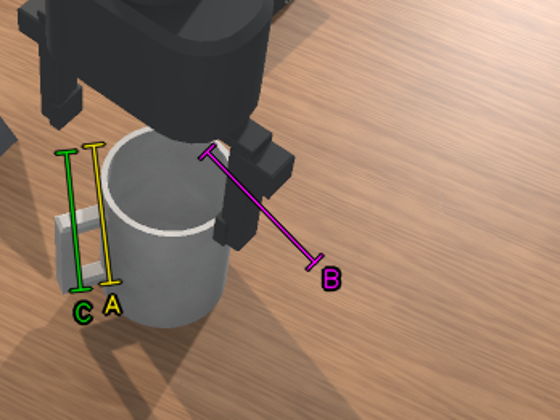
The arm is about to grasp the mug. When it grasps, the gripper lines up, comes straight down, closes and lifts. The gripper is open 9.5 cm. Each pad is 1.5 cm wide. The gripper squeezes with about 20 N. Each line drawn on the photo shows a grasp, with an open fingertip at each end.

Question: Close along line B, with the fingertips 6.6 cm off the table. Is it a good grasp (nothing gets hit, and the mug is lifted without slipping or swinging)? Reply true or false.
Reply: false
